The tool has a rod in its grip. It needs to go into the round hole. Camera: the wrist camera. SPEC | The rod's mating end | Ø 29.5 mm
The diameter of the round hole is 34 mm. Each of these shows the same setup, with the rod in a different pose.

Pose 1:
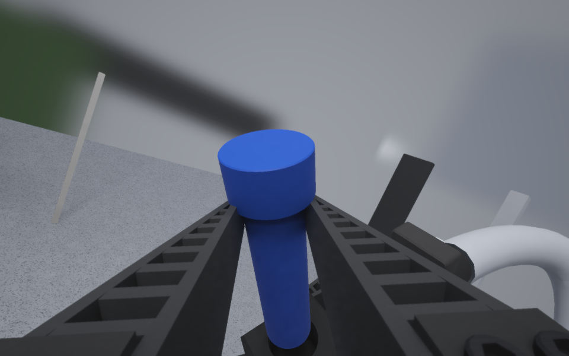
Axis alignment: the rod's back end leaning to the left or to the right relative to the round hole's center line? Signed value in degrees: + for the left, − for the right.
1
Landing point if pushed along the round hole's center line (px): (289, 334)
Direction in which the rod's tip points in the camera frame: [0.08, 0.85, 0.51]

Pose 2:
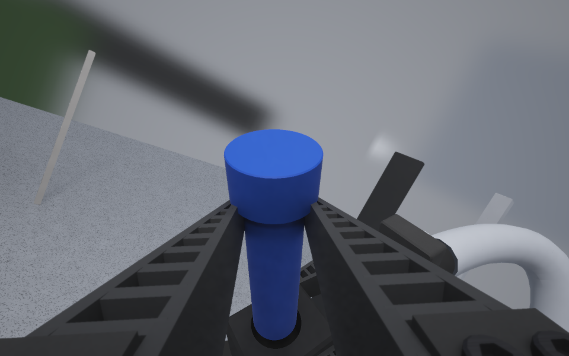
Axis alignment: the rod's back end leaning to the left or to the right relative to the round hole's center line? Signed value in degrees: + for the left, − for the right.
-1
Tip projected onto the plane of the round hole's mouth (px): (274, 317)
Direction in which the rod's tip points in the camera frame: [-0.02, 0.82, 0.57]

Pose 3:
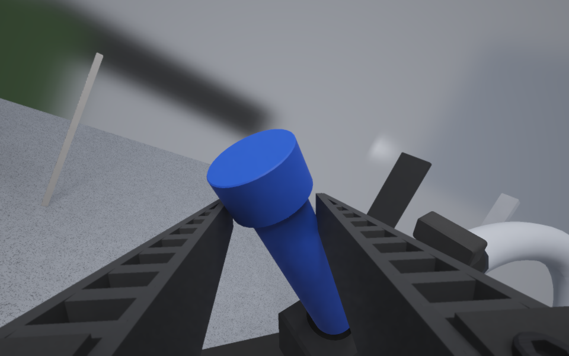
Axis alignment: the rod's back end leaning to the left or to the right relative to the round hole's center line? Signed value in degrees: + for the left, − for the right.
20
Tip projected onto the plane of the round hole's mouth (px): (332, 317)
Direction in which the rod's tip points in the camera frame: [0.37, 0.76, 0.53]

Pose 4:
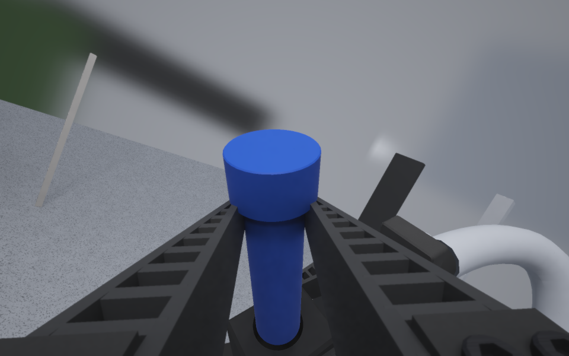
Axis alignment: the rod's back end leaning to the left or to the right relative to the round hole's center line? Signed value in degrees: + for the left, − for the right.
0
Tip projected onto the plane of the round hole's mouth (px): (278, 323)
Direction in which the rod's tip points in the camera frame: [0.01, 0.84, 0.54]

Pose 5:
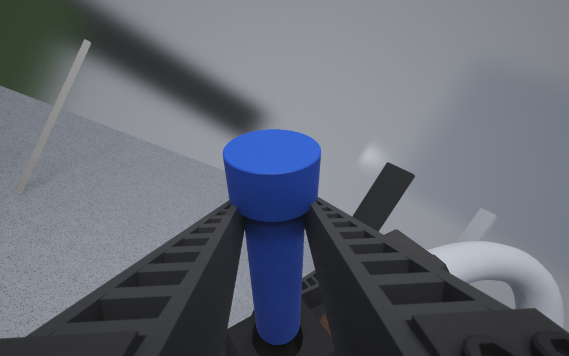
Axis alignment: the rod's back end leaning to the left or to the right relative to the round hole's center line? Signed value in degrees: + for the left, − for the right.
4
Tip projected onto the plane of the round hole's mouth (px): (277, 326)
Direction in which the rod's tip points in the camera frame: [0.01, 0.84, 0.54]
